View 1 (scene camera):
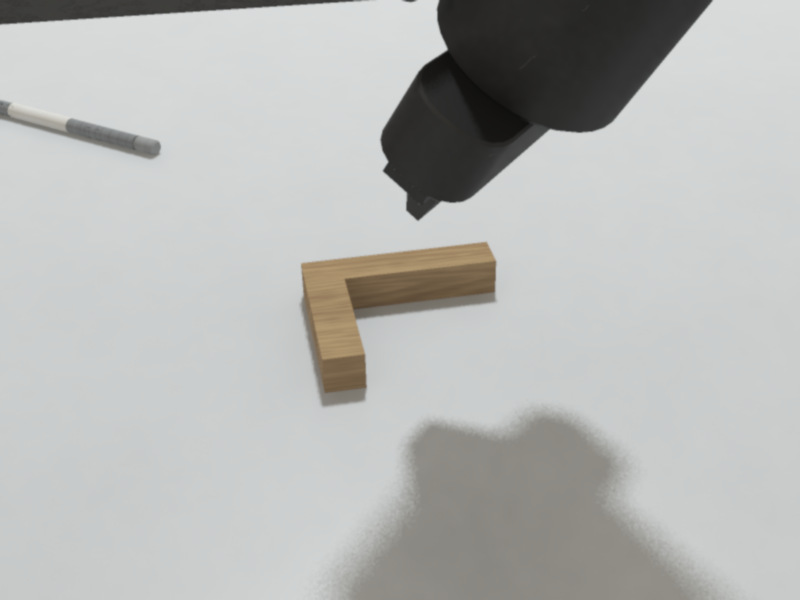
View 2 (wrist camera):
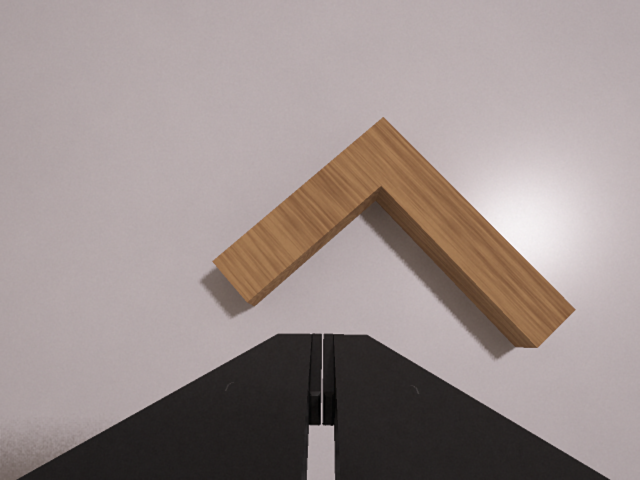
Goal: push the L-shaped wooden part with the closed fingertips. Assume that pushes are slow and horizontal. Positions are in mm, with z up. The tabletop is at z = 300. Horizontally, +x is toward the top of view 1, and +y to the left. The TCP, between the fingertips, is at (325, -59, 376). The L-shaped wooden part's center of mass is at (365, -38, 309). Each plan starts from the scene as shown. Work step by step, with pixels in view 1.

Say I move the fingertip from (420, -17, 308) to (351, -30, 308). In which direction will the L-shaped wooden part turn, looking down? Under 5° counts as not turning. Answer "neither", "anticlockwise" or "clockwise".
Center of mass: (374, 298)
Path: (333, 236) to (355, 317)
Looking along the push, its line passes 10 mm right of the center of mass.
Pushing on the right turns it counterclockwise.
Answer: anticlockwise

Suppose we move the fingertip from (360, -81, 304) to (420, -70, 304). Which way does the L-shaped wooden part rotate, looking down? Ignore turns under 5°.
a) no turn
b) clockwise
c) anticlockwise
Center of mass: (374, 298)
Path: (472, 311) to (442, 242)
Looking along the push, its line passes 42 mm right of the center of mass.
Pushing on the right turns it counterclockwise.
Answer: c
